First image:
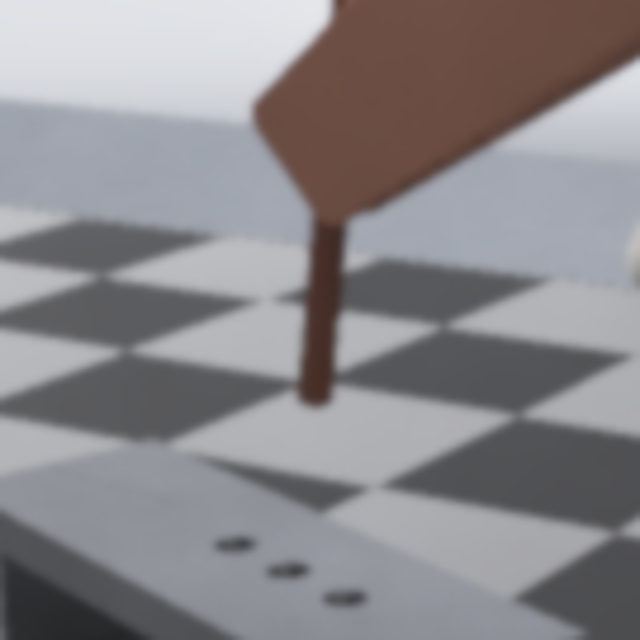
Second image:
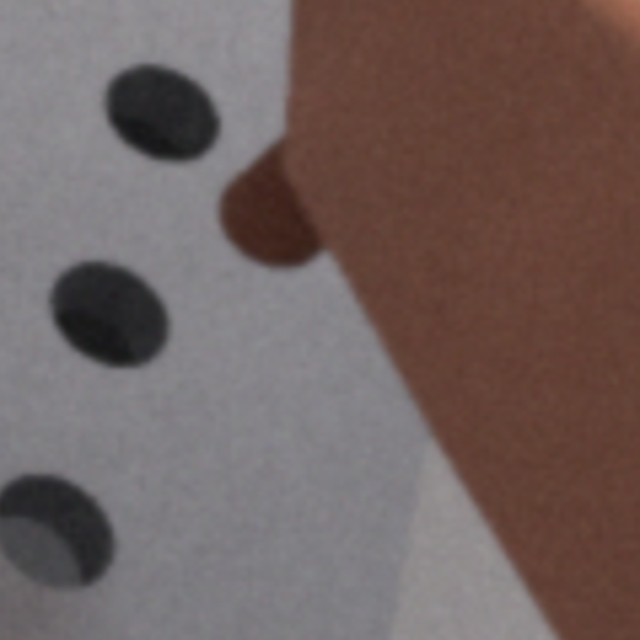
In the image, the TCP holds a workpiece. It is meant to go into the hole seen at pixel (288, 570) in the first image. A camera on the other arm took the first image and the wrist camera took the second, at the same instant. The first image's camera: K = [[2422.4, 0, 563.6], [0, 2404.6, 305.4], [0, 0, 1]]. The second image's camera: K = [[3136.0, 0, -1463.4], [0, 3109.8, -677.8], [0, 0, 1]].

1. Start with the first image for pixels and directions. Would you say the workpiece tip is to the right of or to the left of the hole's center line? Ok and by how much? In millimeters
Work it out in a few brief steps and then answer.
Lower end at (314,402), hole at (288,570)
Gap along the axis ≈ 22.0 mm
Pushed straight in, it lands at (320,575)
Its miss has a component of 31.9 px right
Scale that way ≈ 8.31 px/mm
Offset = 31.9 / 8.31 = 3.8 mm
So: 3.8 mm right
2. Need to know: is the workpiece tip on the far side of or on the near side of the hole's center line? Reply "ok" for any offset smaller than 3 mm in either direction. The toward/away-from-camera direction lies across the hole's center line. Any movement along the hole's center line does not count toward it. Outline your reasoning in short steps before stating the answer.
The first image: lower end at (314,402), hole at (288,570)
The second image: lower end at (270,221), hole at (109,314)
Let g be the gap along the axis, d the offset away from the first image's camera, and s the offset to the right in the first image
s ≈ 3.8 mm
In the first image it looks 19.8 mm out along the axis: 0.93 g + 0.36 d = 19.8
In the second image it looks 7.3 mm out along the axis: 0.46 g + 0.85 d - 0.27 s = 7.3
Solving: g = 22.1 mm, d = -2.2 mm
So: ok
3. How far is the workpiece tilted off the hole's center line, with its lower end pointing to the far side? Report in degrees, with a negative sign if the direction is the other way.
7
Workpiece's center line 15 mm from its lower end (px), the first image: (324,285)
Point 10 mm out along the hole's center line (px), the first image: (285,493)
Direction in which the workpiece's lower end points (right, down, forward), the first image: [-0.12, 0.93, 0.36]
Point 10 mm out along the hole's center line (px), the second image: (163,235)
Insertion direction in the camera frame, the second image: [0.13, 0.62, 0.77]
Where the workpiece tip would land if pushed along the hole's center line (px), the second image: (137,400)
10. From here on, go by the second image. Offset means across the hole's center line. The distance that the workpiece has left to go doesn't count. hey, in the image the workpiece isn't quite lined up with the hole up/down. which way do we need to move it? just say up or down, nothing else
up
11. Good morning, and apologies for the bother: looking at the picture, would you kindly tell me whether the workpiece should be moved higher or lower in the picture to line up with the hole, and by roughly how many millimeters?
Higher, by 4.4 mm
